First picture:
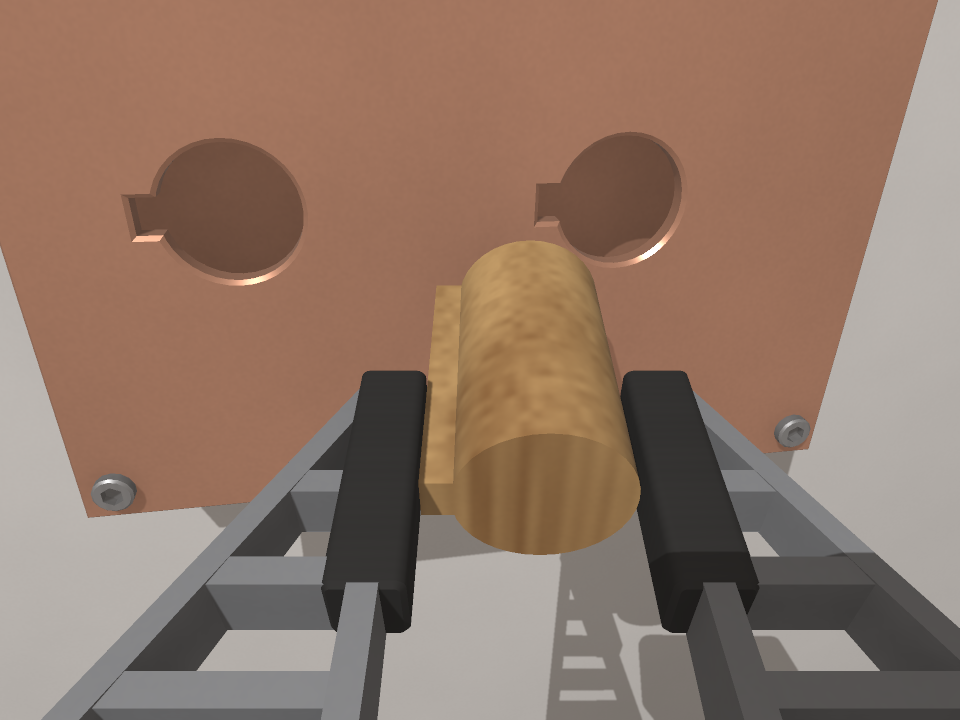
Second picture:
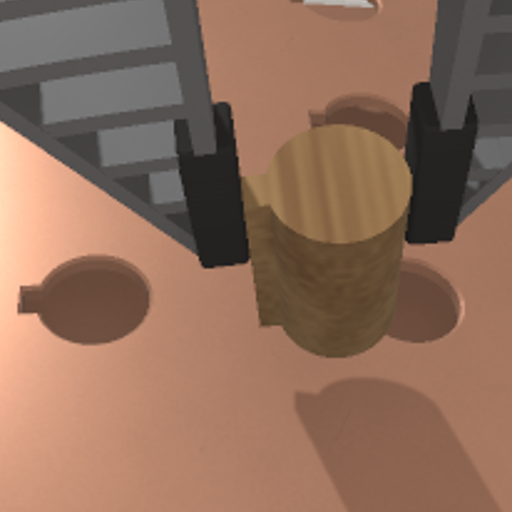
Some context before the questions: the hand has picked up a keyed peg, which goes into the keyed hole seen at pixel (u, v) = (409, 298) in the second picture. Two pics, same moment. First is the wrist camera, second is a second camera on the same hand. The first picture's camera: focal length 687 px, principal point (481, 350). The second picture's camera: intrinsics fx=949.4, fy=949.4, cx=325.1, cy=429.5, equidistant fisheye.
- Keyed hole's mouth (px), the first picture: (622, 202)
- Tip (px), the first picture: (527, 300)
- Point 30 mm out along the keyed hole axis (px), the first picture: (716, 277)
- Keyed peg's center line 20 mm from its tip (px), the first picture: (536, 400)
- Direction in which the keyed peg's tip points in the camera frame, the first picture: [0.00, -0.63, 0.77]
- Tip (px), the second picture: (335, 304)
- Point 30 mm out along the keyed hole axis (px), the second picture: (449, 175)
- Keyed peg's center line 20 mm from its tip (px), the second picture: (337, 239)
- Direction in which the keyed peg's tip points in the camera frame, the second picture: [0.00, 0.34, 0.94]
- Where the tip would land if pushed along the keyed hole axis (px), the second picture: (326, 343)
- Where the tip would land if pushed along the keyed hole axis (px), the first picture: (511, 273)

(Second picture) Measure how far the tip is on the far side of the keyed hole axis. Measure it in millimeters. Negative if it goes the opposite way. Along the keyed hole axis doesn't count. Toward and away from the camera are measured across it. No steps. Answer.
-15.3

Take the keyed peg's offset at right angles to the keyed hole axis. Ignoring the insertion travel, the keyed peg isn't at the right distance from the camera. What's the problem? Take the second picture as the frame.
It's too close to the camera.

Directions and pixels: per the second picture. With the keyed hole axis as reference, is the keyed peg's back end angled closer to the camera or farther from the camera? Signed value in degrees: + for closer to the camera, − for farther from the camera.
14

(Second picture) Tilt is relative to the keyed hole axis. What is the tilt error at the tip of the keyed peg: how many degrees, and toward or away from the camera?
14° away from the camera

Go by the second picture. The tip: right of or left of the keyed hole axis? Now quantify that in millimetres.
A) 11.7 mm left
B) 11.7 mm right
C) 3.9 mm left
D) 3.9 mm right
A

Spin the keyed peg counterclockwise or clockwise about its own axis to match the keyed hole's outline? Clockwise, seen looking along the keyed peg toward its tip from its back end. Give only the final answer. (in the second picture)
Clockwise

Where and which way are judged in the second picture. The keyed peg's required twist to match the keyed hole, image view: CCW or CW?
CW

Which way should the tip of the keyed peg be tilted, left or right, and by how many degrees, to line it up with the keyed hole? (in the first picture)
Left, 10 degrees
